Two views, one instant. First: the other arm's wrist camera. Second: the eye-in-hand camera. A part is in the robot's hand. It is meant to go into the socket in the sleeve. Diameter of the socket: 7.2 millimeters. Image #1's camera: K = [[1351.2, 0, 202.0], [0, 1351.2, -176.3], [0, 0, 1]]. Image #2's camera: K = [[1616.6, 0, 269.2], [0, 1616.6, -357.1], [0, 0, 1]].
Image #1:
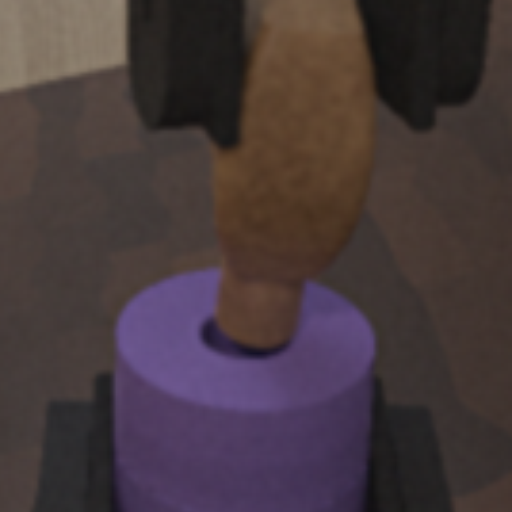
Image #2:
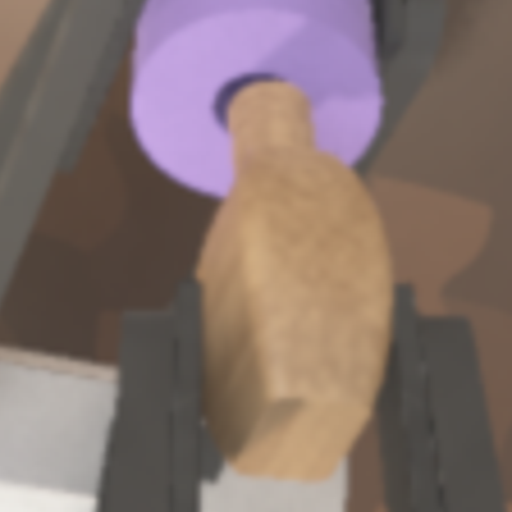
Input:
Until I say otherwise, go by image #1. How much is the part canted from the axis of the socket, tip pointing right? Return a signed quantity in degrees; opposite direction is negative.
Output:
-6
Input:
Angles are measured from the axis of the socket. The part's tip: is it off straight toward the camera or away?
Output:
Away, by 6°.
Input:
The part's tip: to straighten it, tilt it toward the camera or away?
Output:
Toward, by 6°.
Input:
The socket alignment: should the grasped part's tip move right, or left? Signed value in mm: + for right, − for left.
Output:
-1
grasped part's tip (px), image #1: (255, 320)
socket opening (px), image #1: (245, 333)
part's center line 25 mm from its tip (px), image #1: (302, 38)
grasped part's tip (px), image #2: (270, 107)
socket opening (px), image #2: (256, 107)
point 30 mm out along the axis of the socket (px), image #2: (265, 431)
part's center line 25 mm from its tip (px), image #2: (296, 399)
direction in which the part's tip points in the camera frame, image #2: [-0.07, -0.57, 0.82]
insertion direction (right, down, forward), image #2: [-0.03, -0.45, 0.89]
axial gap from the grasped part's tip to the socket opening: 1 mm
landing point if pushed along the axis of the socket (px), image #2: (269, 102)
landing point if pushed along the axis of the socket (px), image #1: (255, 327)
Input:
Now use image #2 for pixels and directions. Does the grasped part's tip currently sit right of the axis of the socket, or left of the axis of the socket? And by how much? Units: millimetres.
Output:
right, 1 mm
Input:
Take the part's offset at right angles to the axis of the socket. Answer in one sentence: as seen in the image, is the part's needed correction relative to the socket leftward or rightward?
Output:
Its needed correction is leftward.
